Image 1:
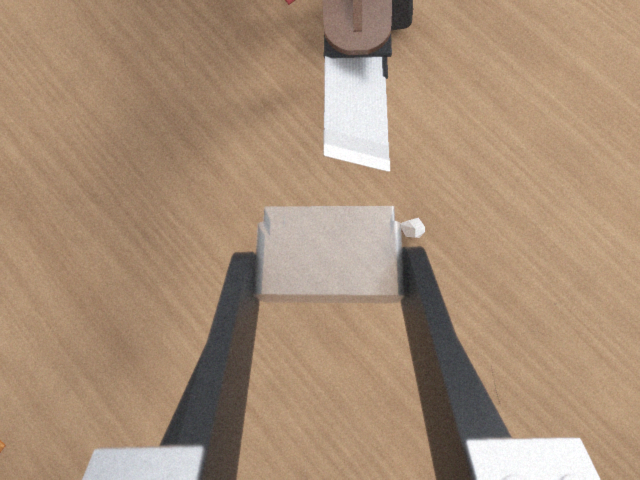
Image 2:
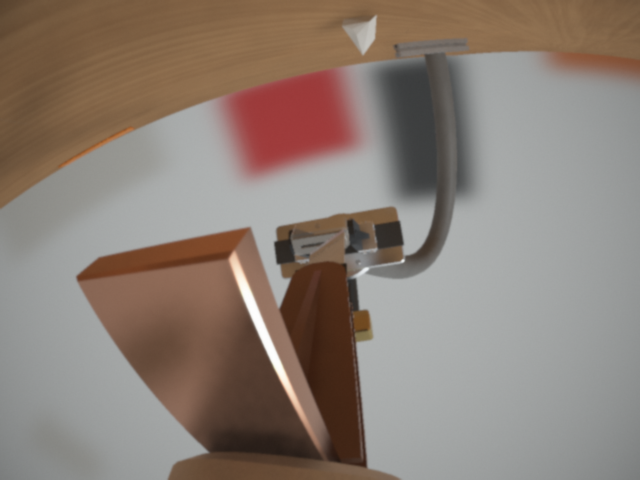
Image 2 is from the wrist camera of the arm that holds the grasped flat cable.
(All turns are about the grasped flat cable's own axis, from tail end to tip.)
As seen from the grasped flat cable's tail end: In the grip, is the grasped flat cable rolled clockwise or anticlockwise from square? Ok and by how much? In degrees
anticlockwise, 28°

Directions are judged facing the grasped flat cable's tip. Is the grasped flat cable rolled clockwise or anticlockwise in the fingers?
clockwise

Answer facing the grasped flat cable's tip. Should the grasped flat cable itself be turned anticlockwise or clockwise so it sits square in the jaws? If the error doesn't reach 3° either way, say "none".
anticlockwise

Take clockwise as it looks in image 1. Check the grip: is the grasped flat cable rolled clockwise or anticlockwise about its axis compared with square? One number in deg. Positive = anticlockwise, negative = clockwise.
-28
